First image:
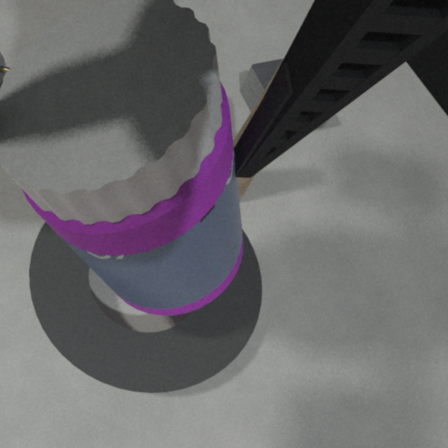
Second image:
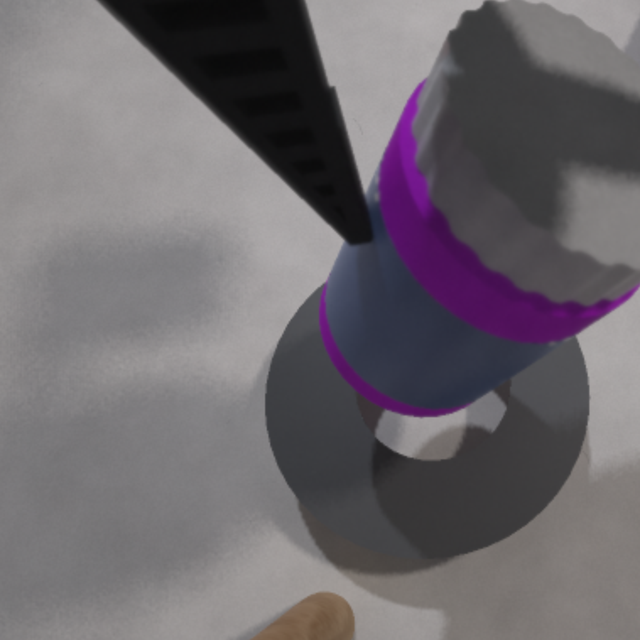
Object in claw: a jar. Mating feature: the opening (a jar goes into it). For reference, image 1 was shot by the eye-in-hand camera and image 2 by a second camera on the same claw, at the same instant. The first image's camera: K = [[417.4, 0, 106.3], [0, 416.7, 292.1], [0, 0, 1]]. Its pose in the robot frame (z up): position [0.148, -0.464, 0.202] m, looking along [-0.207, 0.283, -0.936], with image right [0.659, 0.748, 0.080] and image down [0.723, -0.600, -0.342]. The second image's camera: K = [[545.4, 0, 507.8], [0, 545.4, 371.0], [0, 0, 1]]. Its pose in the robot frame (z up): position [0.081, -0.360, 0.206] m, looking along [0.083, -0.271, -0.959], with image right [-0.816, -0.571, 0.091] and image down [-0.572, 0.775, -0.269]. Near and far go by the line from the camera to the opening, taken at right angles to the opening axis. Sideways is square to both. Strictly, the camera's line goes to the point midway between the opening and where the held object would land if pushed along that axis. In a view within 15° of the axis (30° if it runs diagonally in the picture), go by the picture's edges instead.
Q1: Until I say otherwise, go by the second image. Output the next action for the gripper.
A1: Tilt the jar's back end 24.1 deg left, pivoting on its leading end. Move the jar 0.25 cm right and 0.55 cm closer to the camera. Then slide it straight in.
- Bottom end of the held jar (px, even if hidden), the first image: (170, 250)
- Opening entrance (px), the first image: (145, 277)
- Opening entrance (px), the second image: (433, 382)
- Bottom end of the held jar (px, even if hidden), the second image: (414, 328)
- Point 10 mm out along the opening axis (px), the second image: (432, 375)
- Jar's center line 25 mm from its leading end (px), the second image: (451, 286)
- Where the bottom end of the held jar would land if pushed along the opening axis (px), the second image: (423, 368)
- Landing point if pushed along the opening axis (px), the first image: (151, 288)
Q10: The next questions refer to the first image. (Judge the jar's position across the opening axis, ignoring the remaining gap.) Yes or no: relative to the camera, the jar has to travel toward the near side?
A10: No
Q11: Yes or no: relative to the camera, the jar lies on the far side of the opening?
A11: No
